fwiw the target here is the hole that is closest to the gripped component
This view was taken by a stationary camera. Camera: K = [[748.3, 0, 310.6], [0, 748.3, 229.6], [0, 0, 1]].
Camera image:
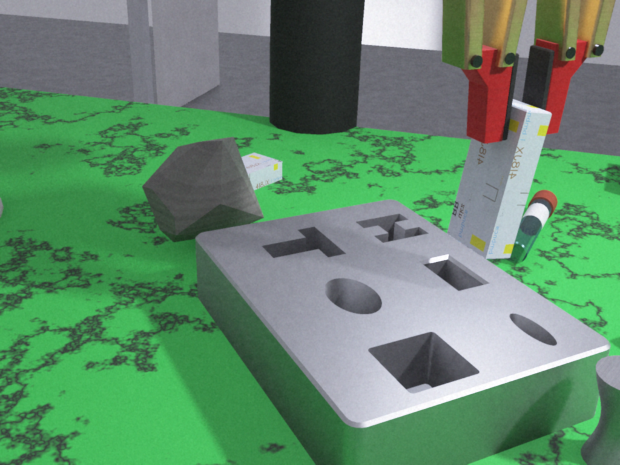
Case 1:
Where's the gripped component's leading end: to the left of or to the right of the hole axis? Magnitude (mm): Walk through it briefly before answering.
Tip at (477,246), hole at (453,271)
Gap along the axis ≈ 16.9 mm
Pushed straight in, it lands at (472,280)
Its miss has a component of 20.5 px right
Scale that way ≈ 2.29 px/mm
Offset = 20.5 / 2.29 = 9.0 mm
So: 9.0 mm right
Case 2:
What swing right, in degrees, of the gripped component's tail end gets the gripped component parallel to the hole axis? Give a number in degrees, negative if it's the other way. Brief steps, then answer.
Tip at (477,246)
50 mm back along its center line: (508,134)
If it were straight, that would be at (492,134)
The difference has a component of 16.1 px right
At about 2.53 px/mm, that's 16.1 / 2.53 = 6.4 mm
Its tail end leans asin(6.4 / 50) = 7° that way, so its tip points left
So: -7
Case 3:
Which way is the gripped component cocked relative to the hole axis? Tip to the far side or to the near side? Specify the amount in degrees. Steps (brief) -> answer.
Tip at (477,246)
50 mm back along its center line: (508,134)
If it were straight, that would be at (492,134)
The difference has a component of 4.2 px to the far side
At about 0.72 px/mm, that's 4.2 / 0.72 = 5.8 mm
Its tail end leans asin(5.8 / 50) = 7° that way, so its tip points to the near side
So: 7 deg to the near side
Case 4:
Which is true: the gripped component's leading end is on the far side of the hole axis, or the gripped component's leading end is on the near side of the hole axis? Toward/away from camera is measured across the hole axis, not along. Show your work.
Tip at (477,246), hole at (453,271)
Gap along the axis ≈ 16.9 mm
Pushed straight in, it lands at (472,280)
Its miss has a component of 6.0 px to the near side
Scale that way ≈ 1.04 px/mm
Offset = 6.0 / 1.04 = 5.8 mm
So: Near side
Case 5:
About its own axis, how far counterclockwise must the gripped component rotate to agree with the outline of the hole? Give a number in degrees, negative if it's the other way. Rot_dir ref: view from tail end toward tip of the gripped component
0
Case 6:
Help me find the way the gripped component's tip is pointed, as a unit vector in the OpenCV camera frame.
[-0.18, 0.92, 0.34]
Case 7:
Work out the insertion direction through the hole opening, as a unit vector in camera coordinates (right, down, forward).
[-0.03, 0.91, 0.42]
